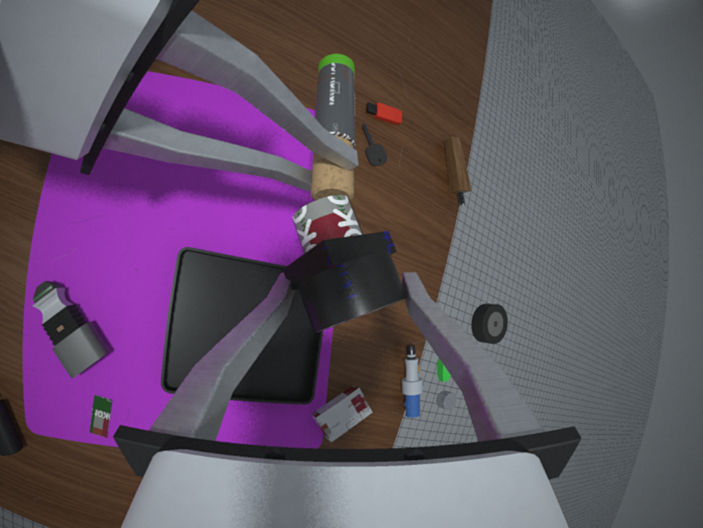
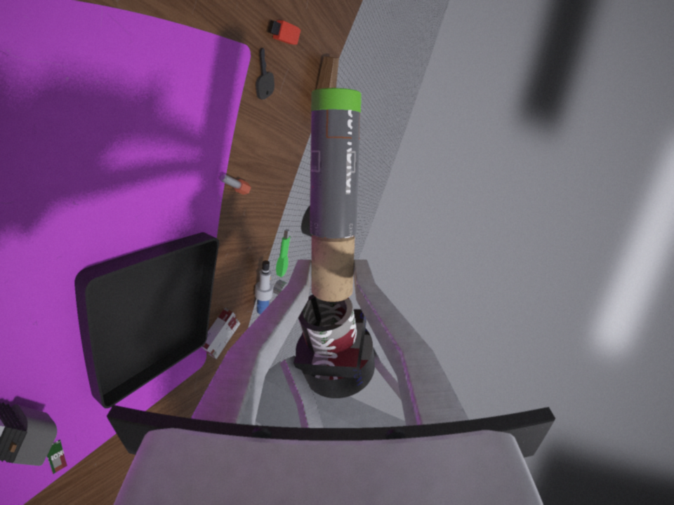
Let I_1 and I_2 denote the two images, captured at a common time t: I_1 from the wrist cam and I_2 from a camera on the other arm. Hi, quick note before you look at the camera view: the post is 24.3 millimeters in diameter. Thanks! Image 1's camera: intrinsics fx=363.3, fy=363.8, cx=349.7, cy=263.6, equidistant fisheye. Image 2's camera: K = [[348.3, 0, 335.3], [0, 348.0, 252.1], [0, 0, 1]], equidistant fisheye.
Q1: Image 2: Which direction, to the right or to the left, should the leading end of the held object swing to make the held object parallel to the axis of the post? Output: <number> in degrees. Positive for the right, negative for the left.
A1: +9
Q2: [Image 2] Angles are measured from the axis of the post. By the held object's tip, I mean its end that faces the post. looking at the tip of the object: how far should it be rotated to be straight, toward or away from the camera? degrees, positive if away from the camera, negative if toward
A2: +21°
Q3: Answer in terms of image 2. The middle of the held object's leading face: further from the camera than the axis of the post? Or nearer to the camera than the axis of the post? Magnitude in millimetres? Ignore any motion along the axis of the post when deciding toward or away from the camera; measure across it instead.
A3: nearer, 4.8 mm
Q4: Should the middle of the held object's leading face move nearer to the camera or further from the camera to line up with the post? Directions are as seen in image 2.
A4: further
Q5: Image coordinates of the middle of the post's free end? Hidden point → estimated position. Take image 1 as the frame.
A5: (332, 198)
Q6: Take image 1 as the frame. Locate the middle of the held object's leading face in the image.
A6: (320, 209)
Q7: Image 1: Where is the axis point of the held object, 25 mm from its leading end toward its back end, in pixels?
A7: (336, 251)
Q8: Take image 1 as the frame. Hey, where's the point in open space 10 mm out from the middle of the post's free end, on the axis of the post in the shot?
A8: (331, 213)
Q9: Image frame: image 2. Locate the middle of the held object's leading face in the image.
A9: (324, 309)
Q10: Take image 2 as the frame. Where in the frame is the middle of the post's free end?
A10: (331, 294)
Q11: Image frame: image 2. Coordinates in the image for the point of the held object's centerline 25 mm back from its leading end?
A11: (331, 335)
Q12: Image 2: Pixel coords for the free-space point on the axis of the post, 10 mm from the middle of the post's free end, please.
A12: (331, 309)
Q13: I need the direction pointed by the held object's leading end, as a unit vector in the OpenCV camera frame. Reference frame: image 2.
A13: [-0.14, -0.78, -0.60]
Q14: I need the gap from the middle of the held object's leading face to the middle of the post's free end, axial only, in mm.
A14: 7.7 mm
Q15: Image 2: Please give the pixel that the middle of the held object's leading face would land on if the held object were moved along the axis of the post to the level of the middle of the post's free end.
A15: (325, 297)
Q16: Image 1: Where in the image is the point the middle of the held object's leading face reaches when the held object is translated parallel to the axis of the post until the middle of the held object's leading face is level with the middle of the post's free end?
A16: (321, 197)
